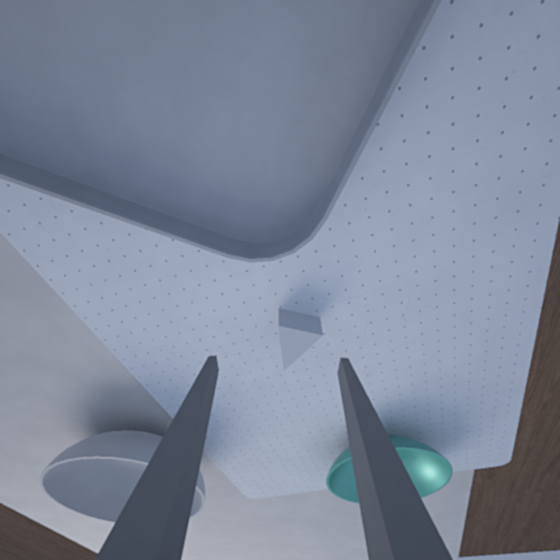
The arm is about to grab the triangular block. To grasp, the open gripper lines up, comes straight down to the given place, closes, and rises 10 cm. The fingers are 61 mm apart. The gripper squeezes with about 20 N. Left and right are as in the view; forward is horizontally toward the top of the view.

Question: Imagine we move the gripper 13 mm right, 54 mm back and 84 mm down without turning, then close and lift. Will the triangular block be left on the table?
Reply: No
